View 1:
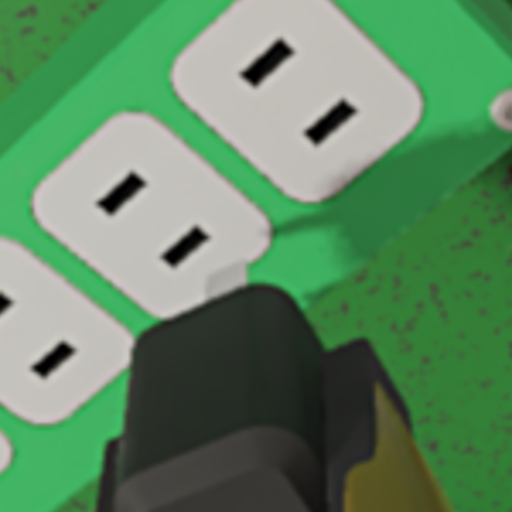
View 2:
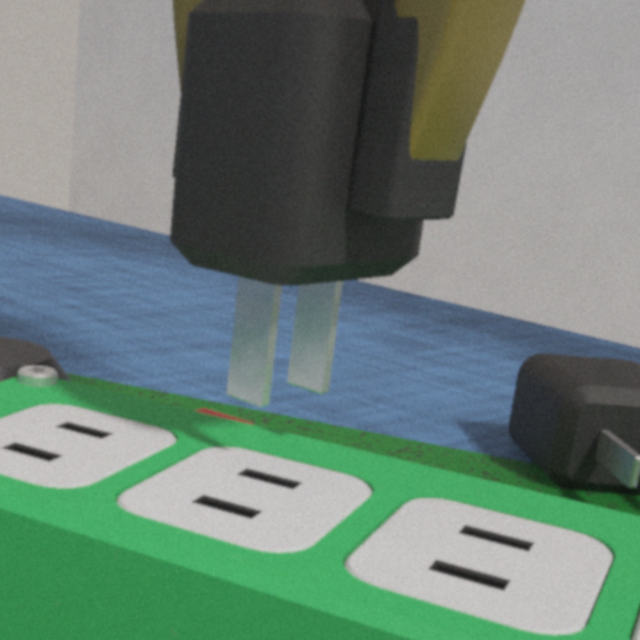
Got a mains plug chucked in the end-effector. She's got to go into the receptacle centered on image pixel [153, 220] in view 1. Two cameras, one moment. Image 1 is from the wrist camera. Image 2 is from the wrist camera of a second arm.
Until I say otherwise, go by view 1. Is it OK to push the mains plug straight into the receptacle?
Not yet. Turn the mains plug 17° counterclockwise, as seen from its back end. Shift the mains plug 14 mm left and 8 mm closer to the camera. Then slide it straight in.
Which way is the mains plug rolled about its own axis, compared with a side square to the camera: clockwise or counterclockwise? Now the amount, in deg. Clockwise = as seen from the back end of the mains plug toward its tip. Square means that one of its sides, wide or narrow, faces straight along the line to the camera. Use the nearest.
26° counterclockwise
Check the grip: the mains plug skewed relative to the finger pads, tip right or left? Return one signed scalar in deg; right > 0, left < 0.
-1
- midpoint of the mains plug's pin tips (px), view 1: (248, 302)
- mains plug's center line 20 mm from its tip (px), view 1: (250, 387)
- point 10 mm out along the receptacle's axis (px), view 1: (150, 257)
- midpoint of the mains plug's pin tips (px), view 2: (278, 395)
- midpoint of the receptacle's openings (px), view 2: (249, 492)
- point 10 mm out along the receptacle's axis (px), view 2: (257, 416)
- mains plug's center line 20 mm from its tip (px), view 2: (294, 250)
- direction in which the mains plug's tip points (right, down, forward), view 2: [-0.07, 0.96, 0.28]
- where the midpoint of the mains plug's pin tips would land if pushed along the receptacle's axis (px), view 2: (271, 454)
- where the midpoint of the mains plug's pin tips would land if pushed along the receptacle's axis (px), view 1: (248, 269)
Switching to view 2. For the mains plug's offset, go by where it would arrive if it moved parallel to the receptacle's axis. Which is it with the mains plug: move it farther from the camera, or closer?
Move it closer to the camera, 16 mm.
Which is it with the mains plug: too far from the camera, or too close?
Too far from the camera, 16 mm.
